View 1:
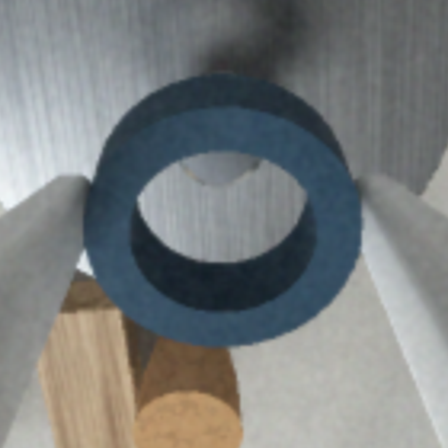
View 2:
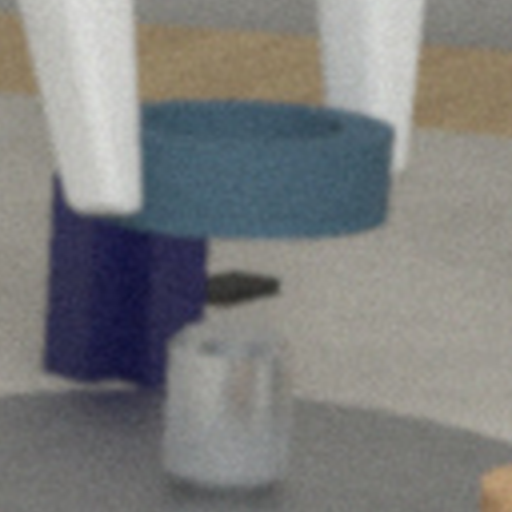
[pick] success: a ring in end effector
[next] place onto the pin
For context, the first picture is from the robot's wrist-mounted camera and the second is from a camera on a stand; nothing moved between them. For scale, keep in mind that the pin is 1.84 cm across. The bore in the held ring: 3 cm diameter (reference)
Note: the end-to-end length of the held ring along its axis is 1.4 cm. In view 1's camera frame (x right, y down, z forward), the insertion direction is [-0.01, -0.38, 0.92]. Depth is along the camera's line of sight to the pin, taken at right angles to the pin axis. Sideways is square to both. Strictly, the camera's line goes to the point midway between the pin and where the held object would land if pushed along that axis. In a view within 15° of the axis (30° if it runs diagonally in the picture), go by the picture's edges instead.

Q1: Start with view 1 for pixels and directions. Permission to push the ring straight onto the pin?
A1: Yes. It's lined up and straight, so slide it straight on.
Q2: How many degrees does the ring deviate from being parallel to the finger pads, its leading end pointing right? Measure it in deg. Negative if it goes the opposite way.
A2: -1
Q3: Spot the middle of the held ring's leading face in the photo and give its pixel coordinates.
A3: [222, 191]
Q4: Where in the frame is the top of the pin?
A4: [219, 152]
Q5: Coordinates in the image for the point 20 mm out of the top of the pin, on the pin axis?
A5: [219, 202]
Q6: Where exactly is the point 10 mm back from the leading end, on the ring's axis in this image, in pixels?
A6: [222, 221]
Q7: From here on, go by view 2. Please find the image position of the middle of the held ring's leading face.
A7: [234, 212]
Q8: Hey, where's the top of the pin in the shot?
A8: [233, 332]
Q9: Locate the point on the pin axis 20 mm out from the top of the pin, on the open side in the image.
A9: [241, 209]
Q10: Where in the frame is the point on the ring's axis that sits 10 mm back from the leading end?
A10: [239, 149]
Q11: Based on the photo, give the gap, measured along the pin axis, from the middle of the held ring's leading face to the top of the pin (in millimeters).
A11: 19.2 mm
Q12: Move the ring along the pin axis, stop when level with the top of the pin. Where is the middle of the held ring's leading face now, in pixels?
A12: [227, 330]
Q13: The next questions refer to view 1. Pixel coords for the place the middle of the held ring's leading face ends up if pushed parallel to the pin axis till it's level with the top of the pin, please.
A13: [221, 143]
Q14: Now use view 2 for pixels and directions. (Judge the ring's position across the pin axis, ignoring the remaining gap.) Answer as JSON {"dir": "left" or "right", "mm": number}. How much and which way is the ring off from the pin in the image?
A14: {"dir": "left", "mm": 0.9}
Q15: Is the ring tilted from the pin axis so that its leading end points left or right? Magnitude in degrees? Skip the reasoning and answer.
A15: 0°
